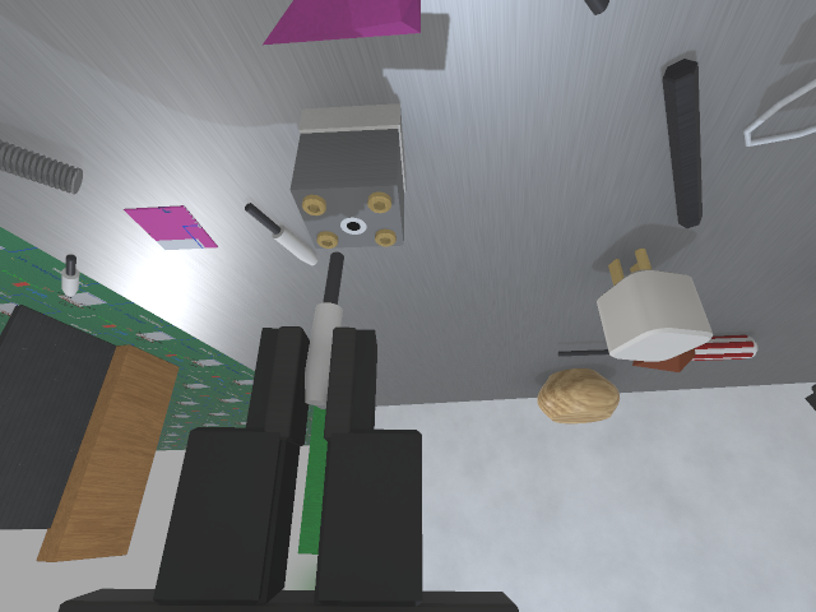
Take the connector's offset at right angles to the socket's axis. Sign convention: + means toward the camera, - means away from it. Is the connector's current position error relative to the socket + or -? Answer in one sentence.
The error is +.
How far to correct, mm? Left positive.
-4 mm
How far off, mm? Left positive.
4 mm
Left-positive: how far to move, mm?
-4 mm
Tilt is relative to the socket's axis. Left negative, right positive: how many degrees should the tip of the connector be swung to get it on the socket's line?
-2°
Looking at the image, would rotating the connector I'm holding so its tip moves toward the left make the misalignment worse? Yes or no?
No
